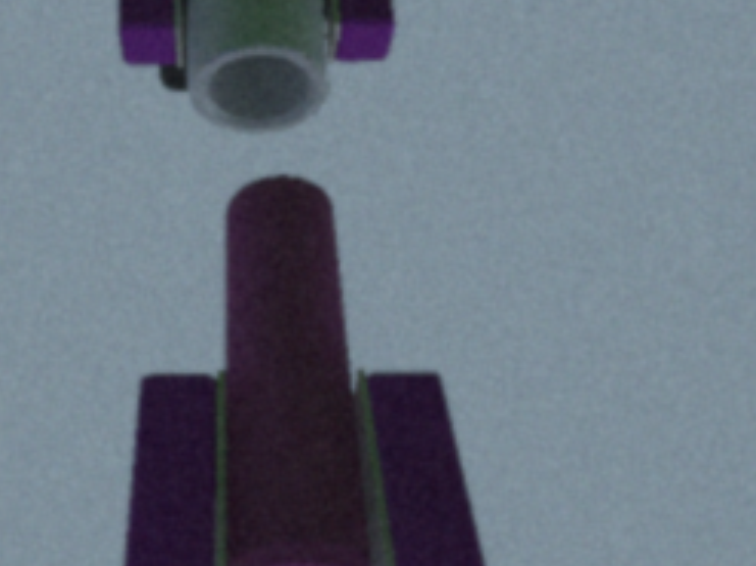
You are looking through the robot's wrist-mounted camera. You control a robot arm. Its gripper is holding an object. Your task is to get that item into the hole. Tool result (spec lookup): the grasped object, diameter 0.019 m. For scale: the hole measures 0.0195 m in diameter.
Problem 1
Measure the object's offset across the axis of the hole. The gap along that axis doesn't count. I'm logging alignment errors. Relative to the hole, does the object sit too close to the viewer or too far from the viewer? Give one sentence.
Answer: It sits too close to the viewer.

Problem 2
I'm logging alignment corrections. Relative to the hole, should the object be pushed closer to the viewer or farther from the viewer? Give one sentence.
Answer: It should be pushed farther from the viewer.

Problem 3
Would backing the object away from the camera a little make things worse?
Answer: No

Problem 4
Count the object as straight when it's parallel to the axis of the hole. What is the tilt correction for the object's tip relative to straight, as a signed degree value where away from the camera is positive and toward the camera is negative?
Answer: -15.3°

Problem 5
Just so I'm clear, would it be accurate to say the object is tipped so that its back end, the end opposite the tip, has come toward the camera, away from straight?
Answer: Yes

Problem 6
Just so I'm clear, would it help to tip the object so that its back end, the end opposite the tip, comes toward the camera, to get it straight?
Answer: No

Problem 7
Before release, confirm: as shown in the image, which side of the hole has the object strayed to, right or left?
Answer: Right
